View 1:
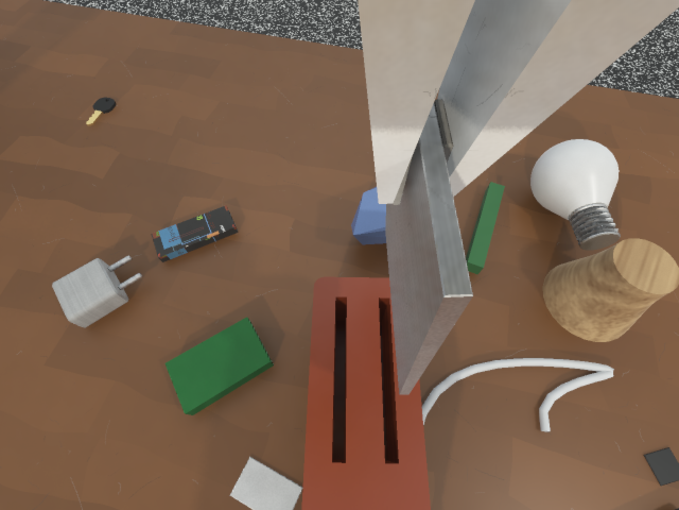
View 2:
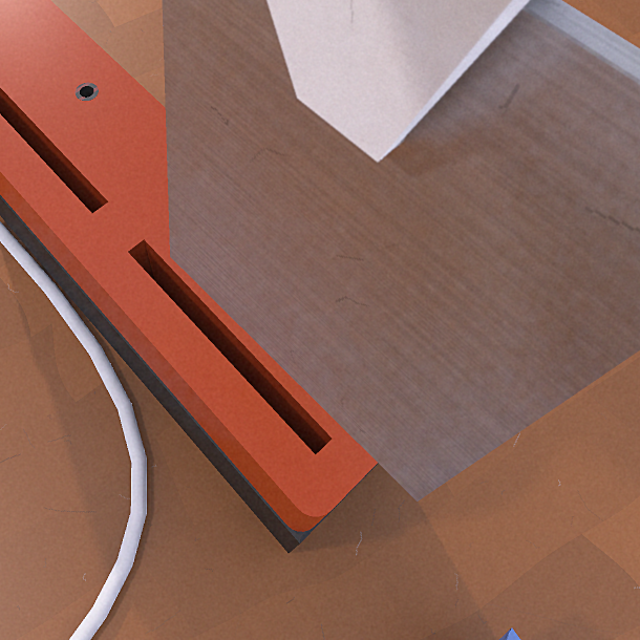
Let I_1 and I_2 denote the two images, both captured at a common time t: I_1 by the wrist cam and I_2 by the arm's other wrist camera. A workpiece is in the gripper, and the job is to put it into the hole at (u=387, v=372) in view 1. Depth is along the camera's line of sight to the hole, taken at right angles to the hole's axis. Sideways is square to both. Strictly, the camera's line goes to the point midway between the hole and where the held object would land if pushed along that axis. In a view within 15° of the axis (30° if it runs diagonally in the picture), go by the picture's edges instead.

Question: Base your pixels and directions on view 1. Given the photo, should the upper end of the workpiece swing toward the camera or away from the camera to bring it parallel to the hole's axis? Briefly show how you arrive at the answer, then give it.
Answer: If it were straight, the workpiece would be seen about 22° from end-on
It's seen about 20° from end-on
Its upper end leans 22 - 20 = 2° toward the camera, so its lower end points away from the camera
Answer: Away

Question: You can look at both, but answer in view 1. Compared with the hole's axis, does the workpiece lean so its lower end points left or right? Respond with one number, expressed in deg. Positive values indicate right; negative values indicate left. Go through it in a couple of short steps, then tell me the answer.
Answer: Lower end at [395, 302]
50 mm back along its center line: [404, 238]
If it were straight, that would be at [422, 237]
The difference has a component of 15.4 px left
At about 3.75 px/mm, that's 15.4 / 3.75 = 4.1 mm
Its upper end leans asin(4.1 / 50) = 5° that way, so its lower end points right
Answer: 5

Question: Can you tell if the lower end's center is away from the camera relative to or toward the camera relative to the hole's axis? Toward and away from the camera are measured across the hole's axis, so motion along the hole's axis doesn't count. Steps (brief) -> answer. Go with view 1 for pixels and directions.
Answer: View 1: lower end at [395, 302], hole at [387, 372]
View 2: lower end at [289, 363], hole at [223, 339]
Let g be the gap along the axis, d the offset away from view 1's camera, and s the offset to the right in view 1
s ≈ -9.7 mm
In view 1 it looks 23.2 mm out along the axis: 0.22 g + 0.97 d + 0.13 s = 23.2
In view 2 it looks -5.6 mm out along the axis: 0.33 g - 0.93 d - 0.16 s = -5.6
Solving: g = 30.1 mm, d = 18.4 mm
Answer: Away

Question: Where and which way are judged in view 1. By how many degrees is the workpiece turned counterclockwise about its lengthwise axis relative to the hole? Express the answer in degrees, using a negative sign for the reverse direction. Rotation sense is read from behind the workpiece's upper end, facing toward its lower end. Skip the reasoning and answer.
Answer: 1
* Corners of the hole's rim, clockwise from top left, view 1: [378, 297], [389, 297], [398, 464], [385, 463]
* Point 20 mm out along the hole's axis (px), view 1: [393, 362]
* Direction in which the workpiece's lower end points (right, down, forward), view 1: [0.09, 0.47, 0.88]
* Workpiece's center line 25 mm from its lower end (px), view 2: [308, 309]
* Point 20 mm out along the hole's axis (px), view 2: [221, 309]
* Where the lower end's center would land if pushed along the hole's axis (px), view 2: [280, 402]
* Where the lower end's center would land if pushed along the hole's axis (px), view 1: [386, 325]

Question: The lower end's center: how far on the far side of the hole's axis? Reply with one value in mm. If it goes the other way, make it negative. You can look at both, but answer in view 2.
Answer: -14.9

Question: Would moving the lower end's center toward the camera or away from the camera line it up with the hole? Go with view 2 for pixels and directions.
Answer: Away
